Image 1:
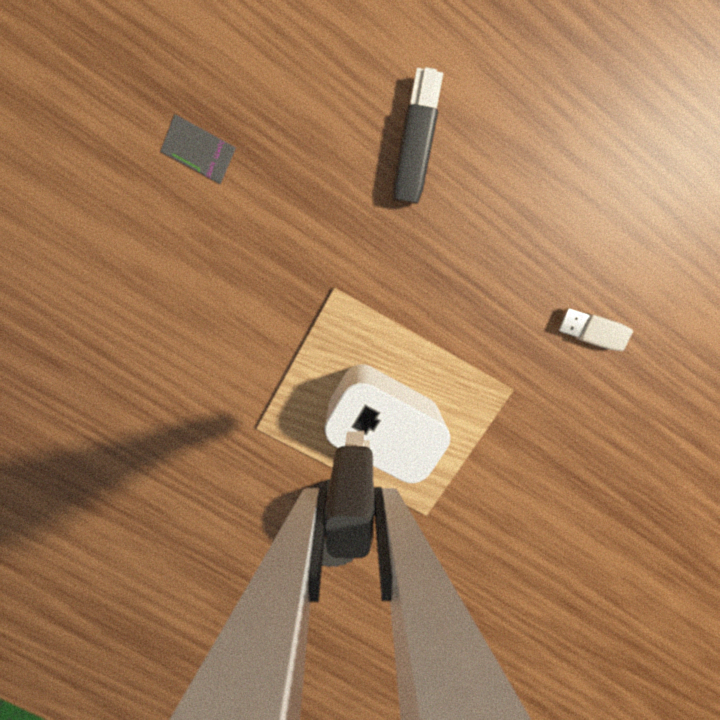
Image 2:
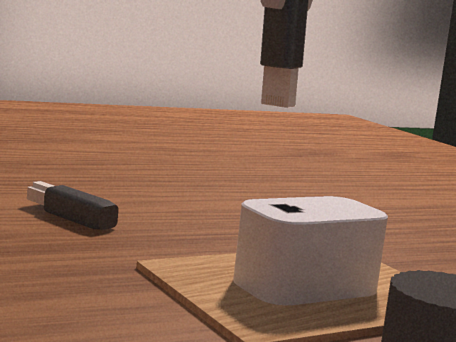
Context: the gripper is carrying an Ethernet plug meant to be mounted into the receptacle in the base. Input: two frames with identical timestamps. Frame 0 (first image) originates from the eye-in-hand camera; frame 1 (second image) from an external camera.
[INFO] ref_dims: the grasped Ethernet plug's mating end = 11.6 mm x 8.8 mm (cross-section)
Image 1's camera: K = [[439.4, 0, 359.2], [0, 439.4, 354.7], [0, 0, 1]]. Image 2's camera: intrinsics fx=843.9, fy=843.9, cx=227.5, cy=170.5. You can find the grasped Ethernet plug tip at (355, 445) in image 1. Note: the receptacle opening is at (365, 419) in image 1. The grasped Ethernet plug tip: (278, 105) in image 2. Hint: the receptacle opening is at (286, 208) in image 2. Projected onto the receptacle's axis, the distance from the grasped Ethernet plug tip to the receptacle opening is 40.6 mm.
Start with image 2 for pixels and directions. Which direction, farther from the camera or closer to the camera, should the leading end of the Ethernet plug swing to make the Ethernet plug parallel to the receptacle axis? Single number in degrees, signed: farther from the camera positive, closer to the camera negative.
-1

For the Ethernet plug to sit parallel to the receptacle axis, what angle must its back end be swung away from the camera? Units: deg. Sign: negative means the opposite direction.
+1

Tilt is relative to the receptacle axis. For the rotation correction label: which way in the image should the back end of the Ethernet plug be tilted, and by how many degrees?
Right, 2°

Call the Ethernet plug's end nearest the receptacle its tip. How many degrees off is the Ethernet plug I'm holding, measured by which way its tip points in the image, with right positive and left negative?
2°

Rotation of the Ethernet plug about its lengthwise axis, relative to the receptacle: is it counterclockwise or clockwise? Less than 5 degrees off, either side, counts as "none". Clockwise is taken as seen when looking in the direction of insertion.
counterclockwise

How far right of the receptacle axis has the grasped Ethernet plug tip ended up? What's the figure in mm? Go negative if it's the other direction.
-8.1

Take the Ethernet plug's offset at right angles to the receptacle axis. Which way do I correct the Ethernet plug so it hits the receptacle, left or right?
right

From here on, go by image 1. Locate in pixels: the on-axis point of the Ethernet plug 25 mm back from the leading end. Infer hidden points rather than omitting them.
(352, 478)

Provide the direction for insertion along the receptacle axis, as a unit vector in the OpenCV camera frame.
[0.00, -0.25, 0.97]

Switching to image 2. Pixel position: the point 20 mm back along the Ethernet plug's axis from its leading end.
(282, 53)

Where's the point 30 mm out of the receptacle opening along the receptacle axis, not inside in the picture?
(295, 134)

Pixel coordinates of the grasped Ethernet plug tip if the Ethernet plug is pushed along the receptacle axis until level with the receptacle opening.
(266, 206)

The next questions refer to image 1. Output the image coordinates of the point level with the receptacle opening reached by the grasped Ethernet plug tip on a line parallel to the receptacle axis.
(355, 406)
